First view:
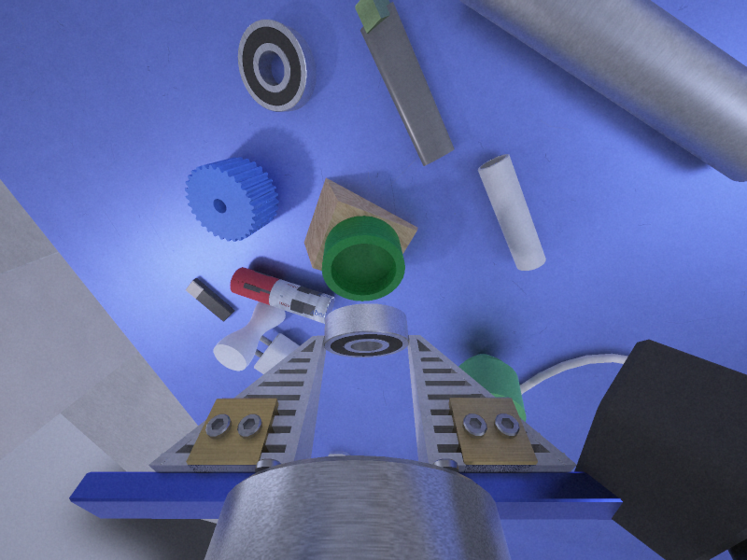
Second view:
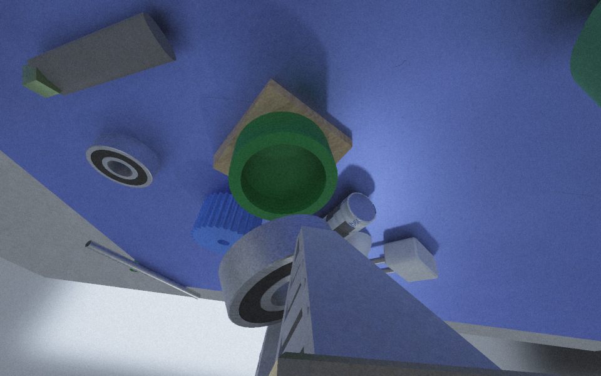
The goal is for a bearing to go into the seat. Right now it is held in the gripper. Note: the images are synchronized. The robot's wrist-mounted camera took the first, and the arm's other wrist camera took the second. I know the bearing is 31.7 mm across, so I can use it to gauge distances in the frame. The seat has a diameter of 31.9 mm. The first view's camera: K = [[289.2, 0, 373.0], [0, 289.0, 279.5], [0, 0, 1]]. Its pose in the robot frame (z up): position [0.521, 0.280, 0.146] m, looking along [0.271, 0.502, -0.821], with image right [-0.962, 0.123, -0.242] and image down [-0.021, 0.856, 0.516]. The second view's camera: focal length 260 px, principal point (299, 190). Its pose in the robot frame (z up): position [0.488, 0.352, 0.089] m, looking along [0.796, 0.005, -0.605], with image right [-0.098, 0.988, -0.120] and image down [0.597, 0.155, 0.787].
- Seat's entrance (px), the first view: (363, 271)
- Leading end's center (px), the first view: (366, 321)
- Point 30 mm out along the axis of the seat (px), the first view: (365, 316)
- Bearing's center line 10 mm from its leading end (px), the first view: (366, 346)
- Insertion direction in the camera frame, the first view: [-0.05, -0.64, 0.77]
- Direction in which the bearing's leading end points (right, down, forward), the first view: [-0.04, -0.87, 0.50]
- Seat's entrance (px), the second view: (284, 182)
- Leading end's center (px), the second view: (279, 257)
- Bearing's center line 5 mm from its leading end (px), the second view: (286, 273)
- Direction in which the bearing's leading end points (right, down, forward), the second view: [-0.41, -0.63, 0.66]
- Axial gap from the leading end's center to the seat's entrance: 35 mm
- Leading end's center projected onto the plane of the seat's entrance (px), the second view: (277, 181)
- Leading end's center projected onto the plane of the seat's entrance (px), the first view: (363, 267)

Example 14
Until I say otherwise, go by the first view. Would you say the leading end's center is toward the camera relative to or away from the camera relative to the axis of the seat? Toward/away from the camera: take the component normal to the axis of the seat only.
Toward

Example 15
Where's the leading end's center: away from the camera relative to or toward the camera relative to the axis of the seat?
Toward

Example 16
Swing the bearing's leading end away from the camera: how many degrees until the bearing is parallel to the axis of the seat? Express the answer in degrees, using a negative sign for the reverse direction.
20

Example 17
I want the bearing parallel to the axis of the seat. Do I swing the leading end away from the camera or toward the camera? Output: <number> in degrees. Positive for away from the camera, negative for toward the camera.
20
